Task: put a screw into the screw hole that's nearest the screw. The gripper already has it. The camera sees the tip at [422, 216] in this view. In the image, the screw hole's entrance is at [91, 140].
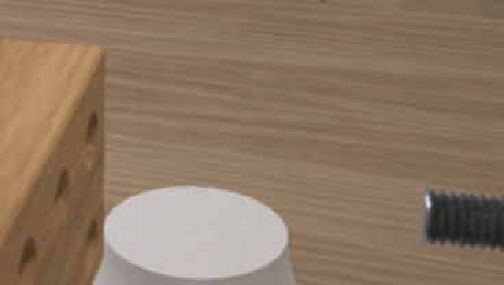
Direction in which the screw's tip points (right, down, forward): [-0.97, -0.09, 0.25]
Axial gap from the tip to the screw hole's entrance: 7.03 cm
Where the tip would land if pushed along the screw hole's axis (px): [85, 179]
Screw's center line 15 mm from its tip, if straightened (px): [500, 224]
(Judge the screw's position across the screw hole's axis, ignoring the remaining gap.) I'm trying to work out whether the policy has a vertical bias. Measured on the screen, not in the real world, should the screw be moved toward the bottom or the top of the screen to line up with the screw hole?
Top
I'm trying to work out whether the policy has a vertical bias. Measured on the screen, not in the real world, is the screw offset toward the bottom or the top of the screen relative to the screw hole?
Bottom
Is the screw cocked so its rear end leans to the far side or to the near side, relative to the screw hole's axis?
Far side
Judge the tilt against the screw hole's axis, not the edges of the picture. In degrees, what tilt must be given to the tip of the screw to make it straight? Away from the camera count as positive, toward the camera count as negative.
+4°
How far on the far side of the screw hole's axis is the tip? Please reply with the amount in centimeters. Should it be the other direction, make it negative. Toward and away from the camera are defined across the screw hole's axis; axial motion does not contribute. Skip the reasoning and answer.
-0.21
